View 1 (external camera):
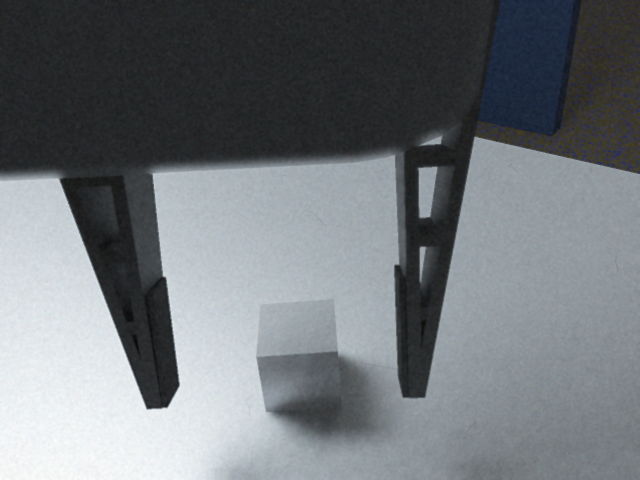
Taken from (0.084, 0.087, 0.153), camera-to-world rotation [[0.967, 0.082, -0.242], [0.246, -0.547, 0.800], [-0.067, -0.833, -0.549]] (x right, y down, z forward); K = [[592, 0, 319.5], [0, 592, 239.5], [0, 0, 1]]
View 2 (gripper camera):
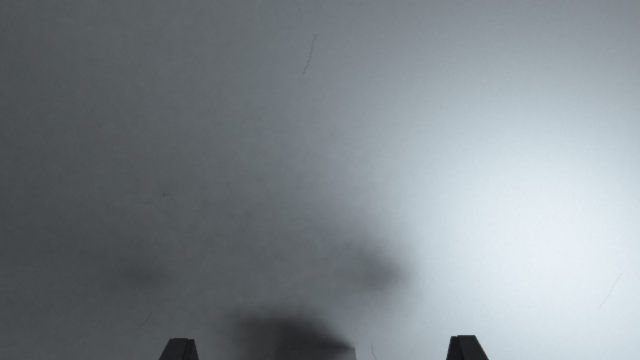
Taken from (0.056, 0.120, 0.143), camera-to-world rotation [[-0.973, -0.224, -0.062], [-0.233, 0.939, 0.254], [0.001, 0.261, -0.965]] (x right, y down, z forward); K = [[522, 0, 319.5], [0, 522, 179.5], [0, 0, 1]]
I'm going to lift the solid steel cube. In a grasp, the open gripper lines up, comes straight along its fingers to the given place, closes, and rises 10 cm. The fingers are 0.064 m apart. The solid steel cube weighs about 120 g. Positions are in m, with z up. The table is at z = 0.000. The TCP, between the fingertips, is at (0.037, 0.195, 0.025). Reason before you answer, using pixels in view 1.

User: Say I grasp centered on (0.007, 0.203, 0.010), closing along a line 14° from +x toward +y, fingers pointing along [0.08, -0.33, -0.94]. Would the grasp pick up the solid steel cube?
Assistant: Open fingertips: (110, 396) and (308, 387)
Their height above the table: 0.010 m
Way in: a finger hits the solid steel cube at (310, 327).
Answer: No
